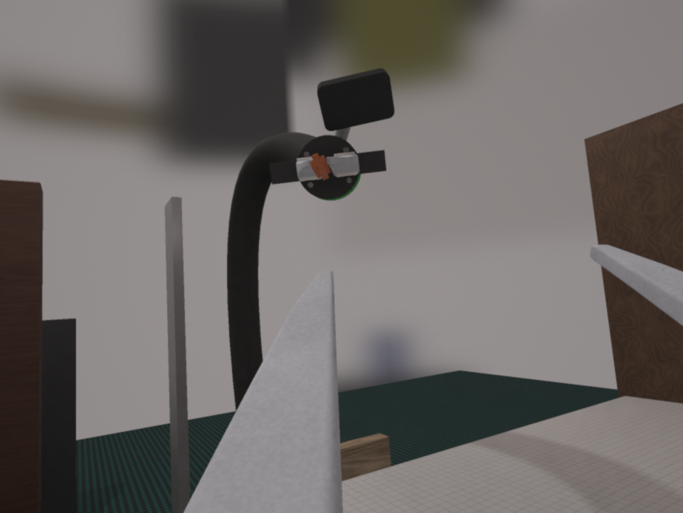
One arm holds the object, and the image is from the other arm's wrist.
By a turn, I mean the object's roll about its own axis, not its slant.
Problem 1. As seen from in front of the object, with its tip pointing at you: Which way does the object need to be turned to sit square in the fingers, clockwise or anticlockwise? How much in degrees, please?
Clockwise, 19 degrees
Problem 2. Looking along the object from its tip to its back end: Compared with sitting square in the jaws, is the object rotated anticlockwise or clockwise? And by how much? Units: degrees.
Anticlockwise, 19 degrees
